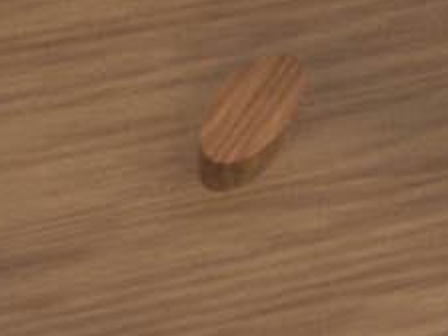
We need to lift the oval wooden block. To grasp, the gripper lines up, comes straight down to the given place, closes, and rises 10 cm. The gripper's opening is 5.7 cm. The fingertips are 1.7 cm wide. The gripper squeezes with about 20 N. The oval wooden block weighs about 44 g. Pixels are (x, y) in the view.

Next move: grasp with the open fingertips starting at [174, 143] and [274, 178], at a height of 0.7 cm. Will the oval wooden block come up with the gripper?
Yes.
